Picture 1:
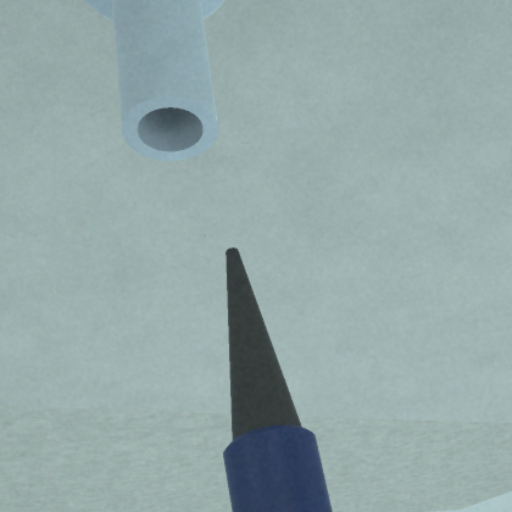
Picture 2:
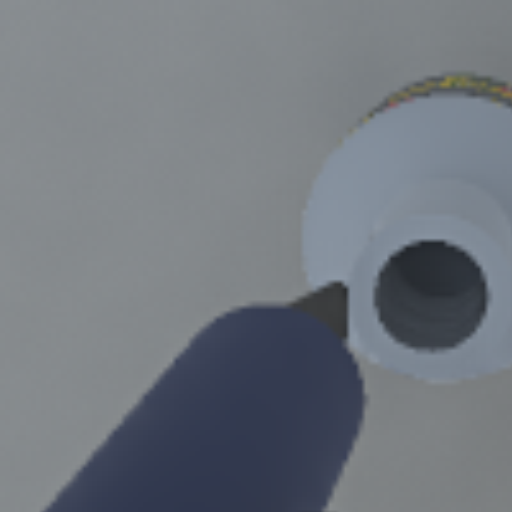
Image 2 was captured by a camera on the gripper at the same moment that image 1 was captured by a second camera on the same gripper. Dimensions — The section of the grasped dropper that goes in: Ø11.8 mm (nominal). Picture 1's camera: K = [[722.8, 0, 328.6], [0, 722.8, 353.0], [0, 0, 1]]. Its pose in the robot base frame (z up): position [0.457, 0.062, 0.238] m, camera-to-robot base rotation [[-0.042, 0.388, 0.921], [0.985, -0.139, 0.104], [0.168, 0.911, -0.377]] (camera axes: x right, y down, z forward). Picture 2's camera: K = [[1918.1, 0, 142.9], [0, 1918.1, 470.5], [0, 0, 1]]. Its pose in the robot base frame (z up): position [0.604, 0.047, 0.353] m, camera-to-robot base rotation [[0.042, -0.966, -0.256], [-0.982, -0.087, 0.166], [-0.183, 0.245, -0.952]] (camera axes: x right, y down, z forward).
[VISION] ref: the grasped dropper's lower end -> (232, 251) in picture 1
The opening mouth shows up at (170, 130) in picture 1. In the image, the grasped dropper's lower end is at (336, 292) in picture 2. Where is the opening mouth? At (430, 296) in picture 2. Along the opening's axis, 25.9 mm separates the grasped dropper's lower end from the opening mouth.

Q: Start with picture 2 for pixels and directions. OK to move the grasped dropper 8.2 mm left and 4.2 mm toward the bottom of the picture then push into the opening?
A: No. That move goes the wrong way. Tilt the grasped dropper's rear end 3° right and 4° toward the top of the picture, pivoting on its tip. Move the grasped dropper 8.2 mm right and 4.2 mm toward the bottom of the picture. Then slide it straight in.
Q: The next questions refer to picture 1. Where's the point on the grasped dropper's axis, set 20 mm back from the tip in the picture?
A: (250, 346)
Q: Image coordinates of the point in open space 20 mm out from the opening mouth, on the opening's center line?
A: (180, 218)
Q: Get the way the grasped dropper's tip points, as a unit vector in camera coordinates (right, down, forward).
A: [-0.22, -0.88, 0.43]
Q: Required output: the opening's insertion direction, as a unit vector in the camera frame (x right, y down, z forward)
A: [-0.17, -0.91, 0.38]
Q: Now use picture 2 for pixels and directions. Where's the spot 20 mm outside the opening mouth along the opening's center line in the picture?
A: (422, 328)
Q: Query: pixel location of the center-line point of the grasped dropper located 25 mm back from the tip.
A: (295, 356)
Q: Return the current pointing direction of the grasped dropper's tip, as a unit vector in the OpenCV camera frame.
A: [0.23, -0.30, 0.93]
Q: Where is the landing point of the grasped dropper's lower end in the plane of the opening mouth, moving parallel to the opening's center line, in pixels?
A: (356, 256)
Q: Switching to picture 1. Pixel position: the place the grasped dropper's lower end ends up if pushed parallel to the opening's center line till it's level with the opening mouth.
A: (216, 139)
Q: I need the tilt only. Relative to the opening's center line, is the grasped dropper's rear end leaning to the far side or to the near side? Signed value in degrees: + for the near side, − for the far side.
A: 4
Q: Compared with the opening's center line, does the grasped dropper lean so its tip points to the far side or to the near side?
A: Far side
